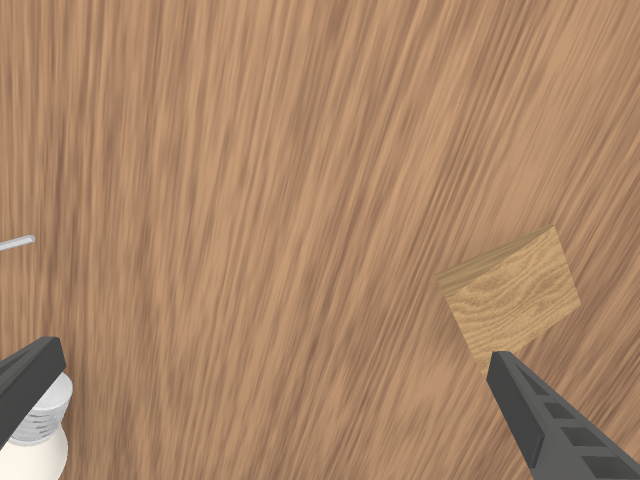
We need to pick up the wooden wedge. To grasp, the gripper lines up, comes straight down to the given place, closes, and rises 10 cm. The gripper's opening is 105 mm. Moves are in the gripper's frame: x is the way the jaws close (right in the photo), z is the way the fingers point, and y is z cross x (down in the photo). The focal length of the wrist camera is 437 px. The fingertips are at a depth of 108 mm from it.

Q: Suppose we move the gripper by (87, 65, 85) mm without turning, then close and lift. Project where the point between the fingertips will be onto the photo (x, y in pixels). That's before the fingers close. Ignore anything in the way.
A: (475, 359)

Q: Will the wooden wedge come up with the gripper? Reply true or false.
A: false
